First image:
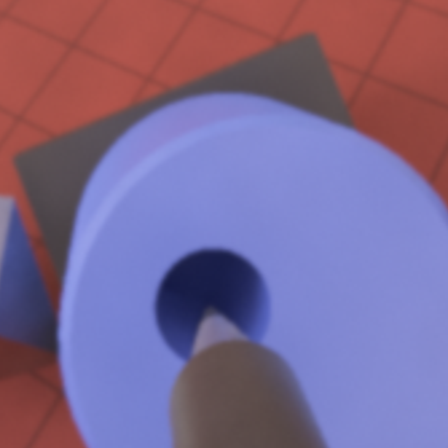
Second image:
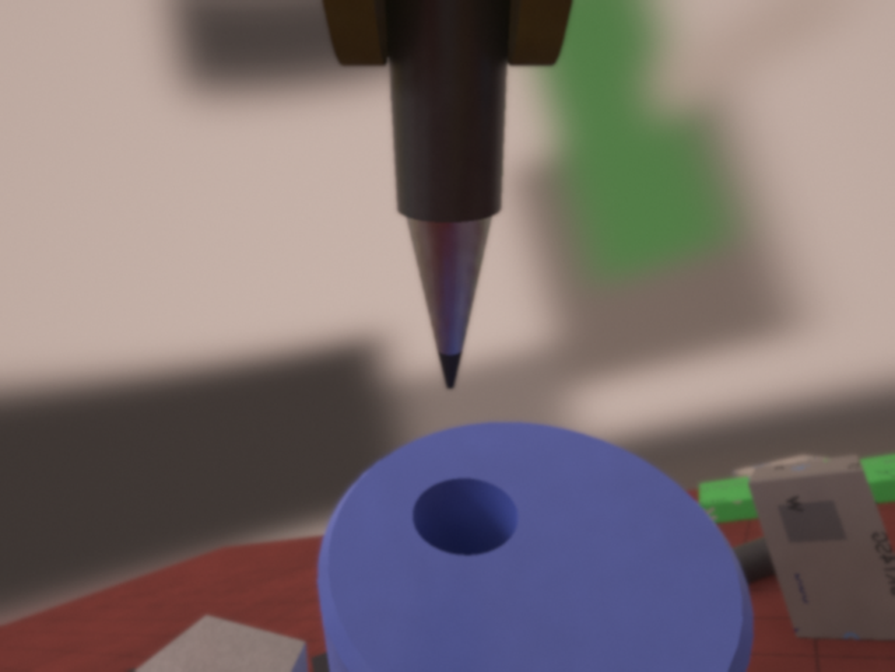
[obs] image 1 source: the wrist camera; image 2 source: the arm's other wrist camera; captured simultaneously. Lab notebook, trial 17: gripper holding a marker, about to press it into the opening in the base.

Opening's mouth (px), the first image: [213, 307]
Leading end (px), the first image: [210, 312]
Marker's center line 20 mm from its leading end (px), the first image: [228, 378]
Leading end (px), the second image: [450, 386]
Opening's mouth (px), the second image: [465, 513]
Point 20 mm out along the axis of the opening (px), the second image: [467, 407]
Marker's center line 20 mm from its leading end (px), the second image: [449, 262]
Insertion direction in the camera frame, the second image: [0.00, 0.91, 0.42]
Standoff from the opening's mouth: 20.6 mm
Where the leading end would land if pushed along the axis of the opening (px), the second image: [449, 492]
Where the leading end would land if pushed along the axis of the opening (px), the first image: [196, 274]
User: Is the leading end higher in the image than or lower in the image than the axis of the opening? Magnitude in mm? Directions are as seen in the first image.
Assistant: 4.8 mm higher
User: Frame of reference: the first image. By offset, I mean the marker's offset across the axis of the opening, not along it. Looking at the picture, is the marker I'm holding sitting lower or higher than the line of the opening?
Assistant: higher
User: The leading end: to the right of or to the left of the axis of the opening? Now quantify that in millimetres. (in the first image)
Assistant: 2.4 mm left
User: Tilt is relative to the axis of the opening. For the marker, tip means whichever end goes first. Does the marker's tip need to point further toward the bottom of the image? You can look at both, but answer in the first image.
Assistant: Yes
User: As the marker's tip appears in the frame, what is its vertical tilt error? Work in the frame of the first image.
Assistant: Tip tilted up
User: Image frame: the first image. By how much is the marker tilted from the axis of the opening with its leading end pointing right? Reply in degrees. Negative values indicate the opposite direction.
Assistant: 0
